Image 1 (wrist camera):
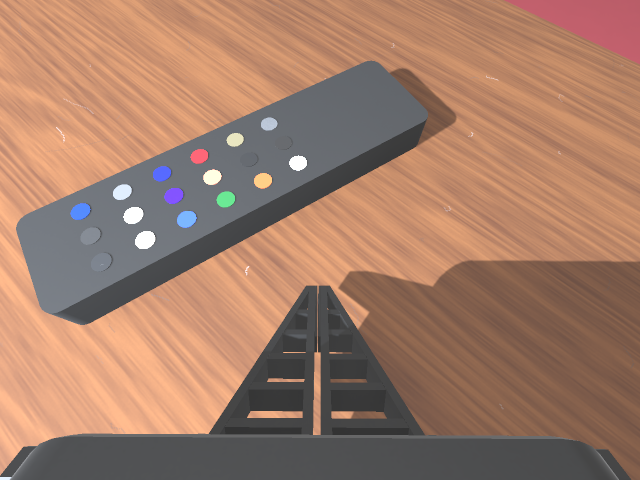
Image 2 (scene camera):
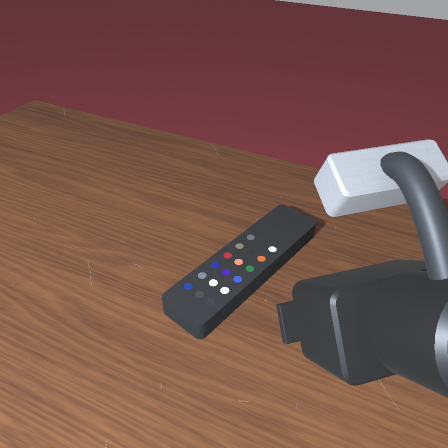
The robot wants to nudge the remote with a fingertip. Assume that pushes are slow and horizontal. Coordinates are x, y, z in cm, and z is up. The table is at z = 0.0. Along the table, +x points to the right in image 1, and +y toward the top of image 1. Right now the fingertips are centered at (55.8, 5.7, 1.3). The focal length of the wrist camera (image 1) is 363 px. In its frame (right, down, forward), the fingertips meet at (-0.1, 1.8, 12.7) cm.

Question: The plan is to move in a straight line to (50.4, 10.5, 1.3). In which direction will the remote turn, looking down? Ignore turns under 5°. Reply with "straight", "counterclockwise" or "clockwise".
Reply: clockwise

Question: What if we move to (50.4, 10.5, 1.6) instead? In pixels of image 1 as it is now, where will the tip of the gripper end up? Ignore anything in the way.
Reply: (182, 175)
